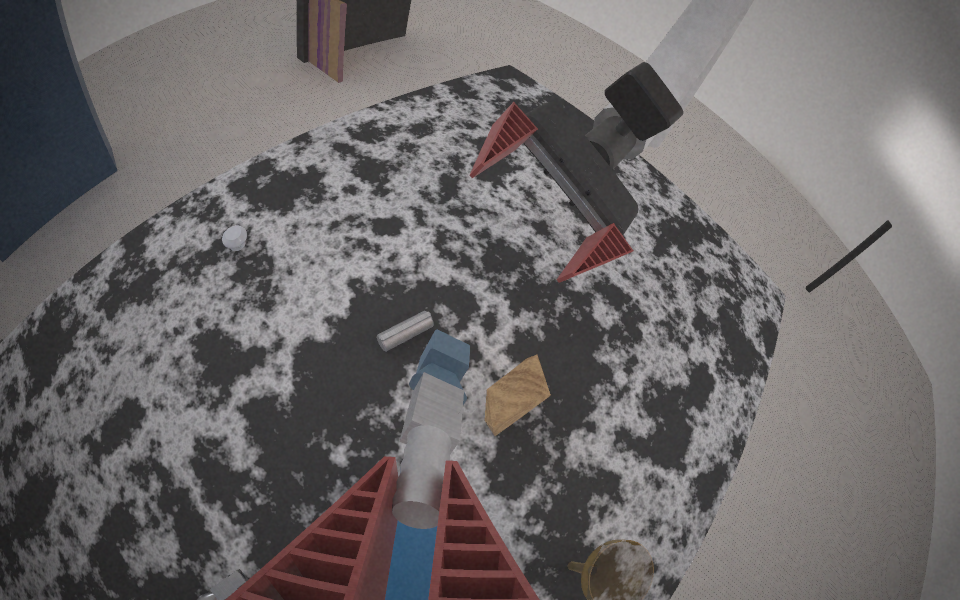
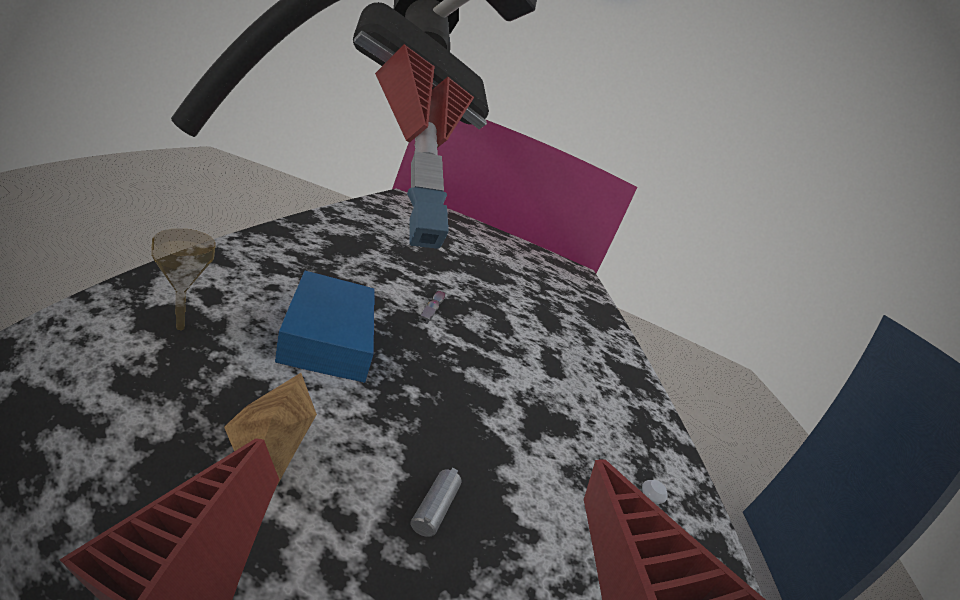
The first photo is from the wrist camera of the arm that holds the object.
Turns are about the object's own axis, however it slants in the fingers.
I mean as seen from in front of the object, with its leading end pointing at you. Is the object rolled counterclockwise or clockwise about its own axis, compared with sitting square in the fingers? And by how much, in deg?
counterclockwise, 26.9°
